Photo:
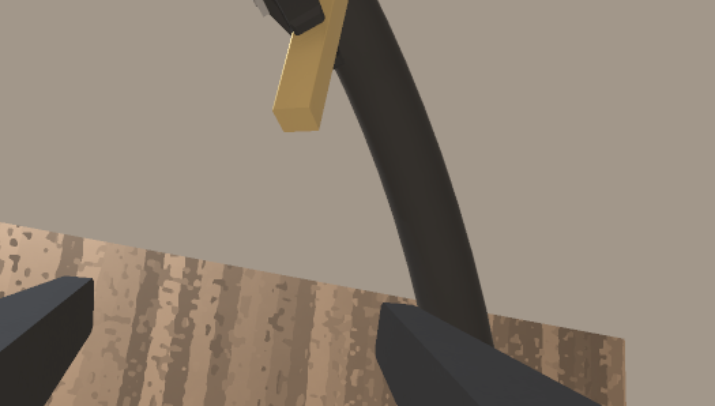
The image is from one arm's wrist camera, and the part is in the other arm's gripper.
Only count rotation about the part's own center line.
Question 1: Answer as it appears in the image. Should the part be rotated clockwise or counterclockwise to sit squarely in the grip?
Counterclockwise
